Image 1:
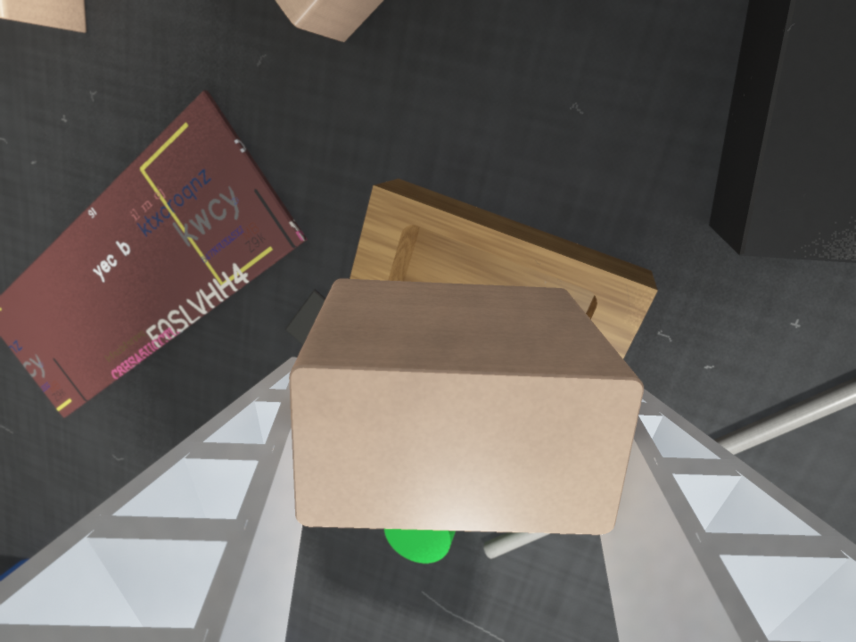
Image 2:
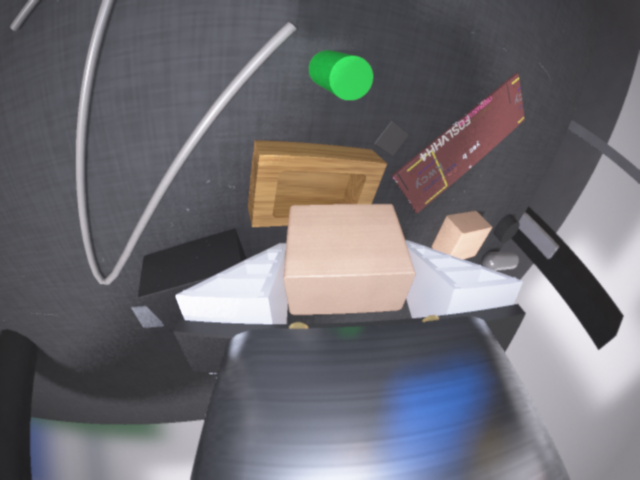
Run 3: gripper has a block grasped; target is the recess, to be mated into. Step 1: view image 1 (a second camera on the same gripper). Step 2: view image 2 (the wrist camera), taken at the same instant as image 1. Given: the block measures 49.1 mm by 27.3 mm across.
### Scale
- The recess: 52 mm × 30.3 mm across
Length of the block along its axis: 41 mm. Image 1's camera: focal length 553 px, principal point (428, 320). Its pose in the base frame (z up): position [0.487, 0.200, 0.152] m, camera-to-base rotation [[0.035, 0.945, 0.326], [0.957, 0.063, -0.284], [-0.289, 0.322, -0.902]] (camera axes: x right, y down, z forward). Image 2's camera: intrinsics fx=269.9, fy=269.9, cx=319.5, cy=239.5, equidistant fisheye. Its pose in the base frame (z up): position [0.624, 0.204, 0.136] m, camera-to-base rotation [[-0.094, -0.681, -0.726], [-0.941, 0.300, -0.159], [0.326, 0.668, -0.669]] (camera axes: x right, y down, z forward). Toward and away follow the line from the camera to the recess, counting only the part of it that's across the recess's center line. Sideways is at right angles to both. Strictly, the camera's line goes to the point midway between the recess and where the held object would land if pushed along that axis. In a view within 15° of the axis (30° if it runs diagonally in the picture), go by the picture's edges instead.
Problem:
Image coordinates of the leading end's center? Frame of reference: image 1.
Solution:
(448, 343)
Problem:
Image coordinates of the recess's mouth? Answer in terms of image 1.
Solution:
(480, 310)
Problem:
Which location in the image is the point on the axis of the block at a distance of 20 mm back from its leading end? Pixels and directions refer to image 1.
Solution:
(453, 387)
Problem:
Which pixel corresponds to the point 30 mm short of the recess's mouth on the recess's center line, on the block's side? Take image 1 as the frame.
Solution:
(451, 354)
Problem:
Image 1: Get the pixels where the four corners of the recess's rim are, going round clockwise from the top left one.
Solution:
(404, 221), (602, 295), (554, 398), (375, 324)
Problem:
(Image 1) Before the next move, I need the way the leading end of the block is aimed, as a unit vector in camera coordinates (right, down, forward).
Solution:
[-0.02, -0.36, 0.93]
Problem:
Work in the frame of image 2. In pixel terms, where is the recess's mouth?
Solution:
(320, 195)
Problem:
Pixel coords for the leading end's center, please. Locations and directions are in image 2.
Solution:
(341, 226)
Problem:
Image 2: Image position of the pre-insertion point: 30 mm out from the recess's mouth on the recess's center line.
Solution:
(340, 229)
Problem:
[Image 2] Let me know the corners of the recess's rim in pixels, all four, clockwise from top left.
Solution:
(279, 170), (367, 174), (352, 215), (271, 218)
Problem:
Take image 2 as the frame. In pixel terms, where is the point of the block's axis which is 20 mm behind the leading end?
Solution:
(344, 256)
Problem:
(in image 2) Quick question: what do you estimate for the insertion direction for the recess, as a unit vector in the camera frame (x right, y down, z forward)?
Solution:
[-0.33, -0.67, 0.67]
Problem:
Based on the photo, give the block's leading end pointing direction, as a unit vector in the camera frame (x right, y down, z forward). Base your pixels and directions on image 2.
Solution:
[-0.02, -0.70, 0.71]
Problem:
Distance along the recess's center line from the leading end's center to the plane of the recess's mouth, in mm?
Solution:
26.7 mm
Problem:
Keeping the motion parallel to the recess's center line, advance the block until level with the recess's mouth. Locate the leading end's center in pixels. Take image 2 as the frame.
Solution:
(323, 196)
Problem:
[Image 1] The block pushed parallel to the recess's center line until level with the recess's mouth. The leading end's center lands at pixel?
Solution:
(474, 306)
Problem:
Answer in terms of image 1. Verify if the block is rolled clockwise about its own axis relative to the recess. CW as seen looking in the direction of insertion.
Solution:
no
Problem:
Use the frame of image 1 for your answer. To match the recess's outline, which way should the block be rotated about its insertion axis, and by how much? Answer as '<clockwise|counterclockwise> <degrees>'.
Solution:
clockwise 14
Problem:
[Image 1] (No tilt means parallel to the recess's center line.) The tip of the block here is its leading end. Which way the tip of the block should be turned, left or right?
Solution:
It should be turned to the right.
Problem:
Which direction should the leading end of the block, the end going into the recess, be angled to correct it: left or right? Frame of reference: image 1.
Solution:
right
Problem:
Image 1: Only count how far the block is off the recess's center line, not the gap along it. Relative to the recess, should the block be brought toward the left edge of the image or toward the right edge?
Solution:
It should be brought toward the right edge.
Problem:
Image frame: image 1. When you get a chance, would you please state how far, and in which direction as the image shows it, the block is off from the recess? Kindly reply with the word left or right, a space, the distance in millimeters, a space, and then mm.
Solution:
left 1.6 mm
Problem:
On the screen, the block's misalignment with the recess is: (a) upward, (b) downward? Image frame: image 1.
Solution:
(a) upward
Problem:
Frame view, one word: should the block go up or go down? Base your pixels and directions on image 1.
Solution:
down
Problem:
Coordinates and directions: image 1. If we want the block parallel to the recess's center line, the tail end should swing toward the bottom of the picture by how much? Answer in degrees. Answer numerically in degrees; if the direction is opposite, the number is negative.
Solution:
-1
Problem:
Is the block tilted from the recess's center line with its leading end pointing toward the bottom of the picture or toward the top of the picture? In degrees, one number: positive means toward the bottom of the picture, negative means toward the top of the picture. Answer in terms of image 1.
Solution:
-1
